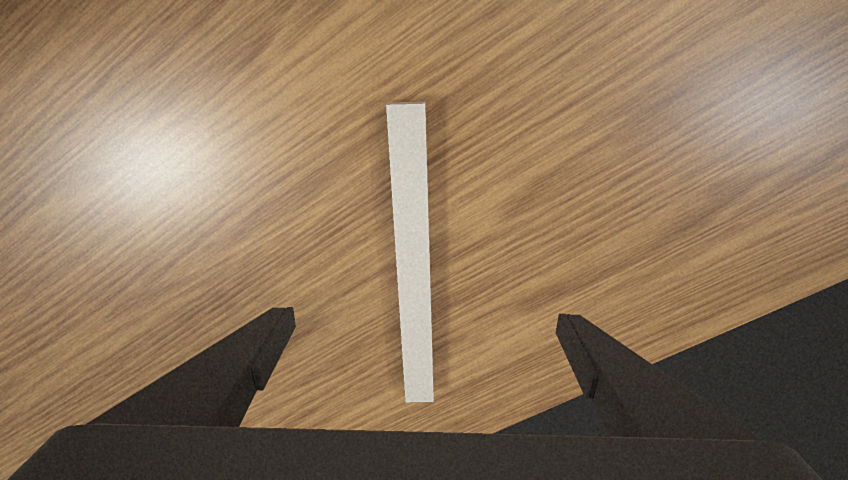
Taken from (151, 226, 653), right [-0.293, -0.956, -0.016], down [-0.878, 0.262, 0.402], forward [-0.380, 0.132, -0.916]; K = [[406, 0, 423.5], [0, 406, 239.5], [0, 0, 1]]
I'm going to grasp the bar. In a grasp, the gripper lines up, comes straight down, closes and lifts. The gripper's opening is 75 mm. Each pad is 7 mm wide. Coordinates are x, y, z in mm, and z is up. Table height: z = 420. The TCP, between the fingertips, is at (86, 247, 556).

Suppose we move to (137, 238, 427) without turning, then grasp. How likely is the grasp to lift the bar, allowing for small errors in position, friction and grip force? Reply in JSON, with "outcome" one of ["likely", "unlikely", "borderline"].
{"outcome": "borderline"}

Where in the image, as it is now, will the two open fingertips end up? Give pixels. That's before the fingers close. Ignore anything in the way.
(345, 95) and (487, 97)

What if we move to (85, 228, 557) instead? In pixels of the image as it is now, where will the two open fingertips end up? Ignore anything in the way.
(356, 306) and (625, 312)

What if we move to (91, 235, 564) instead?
(318, 308) and (608, 314)
